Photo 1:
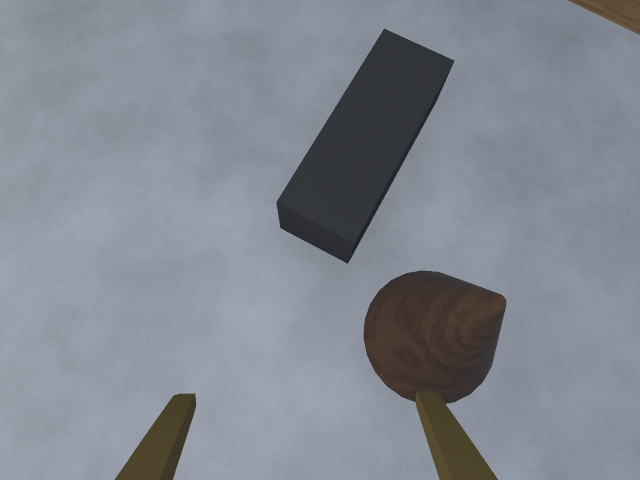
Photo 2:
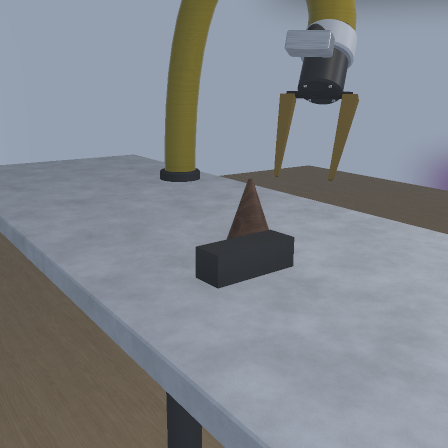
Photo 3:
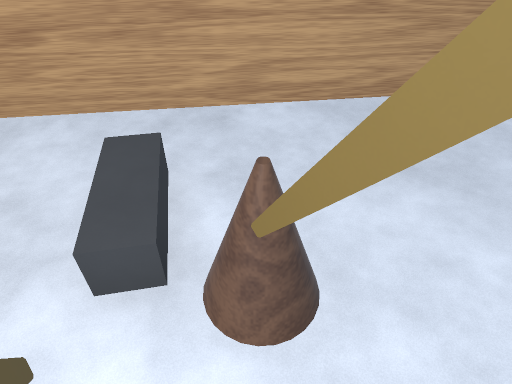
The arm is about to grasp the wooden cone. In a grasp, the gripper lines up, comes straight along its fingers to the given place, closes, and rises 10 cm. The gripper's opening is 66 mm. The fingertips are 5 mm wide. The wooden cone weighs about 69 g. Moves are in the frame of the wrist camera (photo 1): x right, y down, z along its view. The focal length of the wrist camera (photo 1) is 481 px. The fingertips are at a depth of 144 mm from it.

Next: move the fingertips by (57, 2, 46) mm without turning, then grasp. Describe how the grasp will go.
A finger catches its edge, and pushes it aside.

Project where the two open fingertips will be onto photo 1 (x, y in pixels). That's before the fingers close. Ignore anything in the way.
(369, 365) and (535, 364)

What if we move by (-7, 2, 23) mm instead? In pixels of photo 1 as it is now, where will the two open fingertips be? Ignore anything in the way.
(193, 384) and (383, 382)

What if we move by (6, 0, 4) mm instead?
(219, 394) and (433, 392)

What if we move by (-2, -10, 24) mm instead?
(206, 348) and (395, 346)
